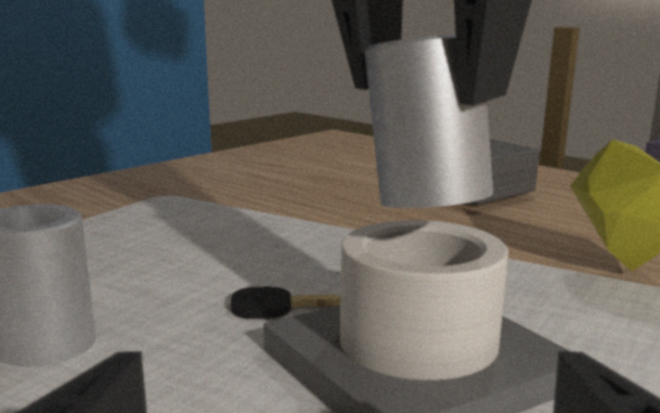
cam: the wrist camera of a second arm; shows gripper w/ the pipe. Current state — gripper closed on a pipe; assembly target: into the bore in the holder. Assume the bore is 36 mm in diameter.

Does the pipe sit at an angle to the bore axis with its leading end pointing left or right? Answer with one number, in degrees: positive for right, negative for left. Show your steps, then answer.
Leading end at (436, 198)
30 mm back along its center line: (427, 96)
If it were straight, that would be at (442, 97)
The difference has a component of 14.9 px left
At about 3.47 px/mm, that's 14.9 / 3.47 = 4.3 mm
Its top leans asin(4.3 / 30) = 8° that way, so its leading end points right
Answer: 8
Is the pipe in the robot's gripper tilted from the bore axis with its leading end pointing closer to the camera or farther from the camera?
closer
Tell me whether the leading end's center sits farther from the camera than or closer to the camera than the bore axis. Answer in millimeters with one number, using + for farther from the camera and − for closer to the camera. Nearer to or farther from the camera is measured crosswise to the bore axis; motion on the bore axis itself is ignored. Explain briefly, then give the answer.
Leading end at (436, 198), bore at (424, 244)
Gap along the axis ≈ 15.6 mm
Pushed straight in, it lands at (433, 247)
Its miss has a component of 2.6 px closer to the camera
Scale that way ≈ 1.05 px/mm
Offset = 2.6 / 1.05 = 2.5 mm
Answer: -2.5
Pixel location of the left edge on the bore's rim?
(366, 241)
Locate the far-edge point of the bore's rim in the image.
(425, 227)
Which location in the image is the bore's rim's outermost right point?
(482, 247)
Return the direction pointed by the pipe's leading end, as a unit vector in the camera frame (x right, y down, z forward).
[0.11, 0.97, 0.21]
